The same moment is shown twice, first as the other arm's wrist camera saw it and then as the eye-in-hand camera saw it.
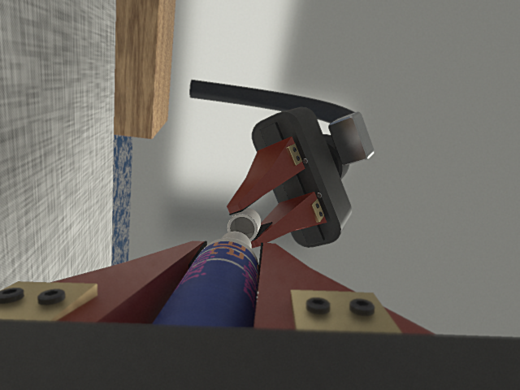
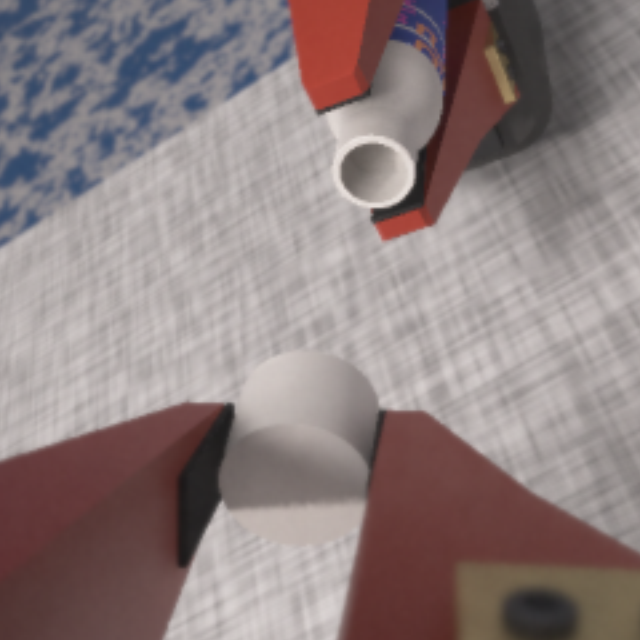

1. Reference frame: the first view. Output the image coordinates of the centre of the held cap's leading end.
[242, 228]
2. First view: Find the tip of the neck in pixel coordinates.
[235, 247]
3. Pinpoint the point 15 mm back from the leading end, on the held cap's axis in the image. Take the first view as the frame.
[246, 222]
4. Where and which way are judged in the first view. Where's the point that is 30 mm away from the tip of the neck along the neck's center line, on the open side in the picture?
[240, 231]
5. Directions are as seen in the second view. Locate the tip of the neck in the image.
[373, 173]
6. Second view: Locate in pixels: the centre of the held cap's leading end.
[309, 408]
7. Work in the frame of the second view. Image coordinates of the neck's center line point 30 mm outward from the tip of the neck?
[361, 263]
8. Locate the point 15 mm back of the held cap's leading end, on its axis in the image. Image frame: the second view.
[298, 473]
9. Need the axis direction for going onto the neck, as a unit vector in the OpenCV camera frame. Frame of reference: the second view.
[0.07, -0.58, 0.81]
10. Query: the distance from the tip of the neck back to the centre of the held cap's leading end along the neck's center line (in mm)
62.2 mm
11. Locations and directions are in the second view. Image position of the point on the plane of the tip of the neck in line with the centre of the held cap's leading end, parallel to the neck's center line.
[347, 190]
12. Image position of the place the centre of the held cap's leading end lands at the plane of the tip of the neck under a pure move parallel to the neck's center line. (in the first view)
[231, 259]
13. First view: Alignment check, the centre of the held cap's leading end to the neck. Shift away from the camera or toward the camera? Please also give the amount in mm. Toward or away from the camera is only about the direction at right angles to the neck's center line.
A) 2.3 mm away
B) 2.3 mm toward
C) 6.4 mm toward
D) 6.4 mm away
C
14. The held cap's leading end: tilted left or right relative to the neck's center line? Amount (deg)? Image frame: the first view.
left, 4°
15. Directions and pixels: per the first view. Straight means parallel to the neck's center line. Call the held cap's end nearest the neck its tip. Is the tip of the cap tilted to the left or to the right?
The tip is tilted to the left.
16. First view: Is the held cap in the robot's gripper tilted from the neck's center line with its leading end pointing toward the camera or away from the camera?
away
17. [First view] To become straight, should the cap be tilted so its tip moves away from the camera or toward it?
It should be tilted so its tip moves toward the camera.
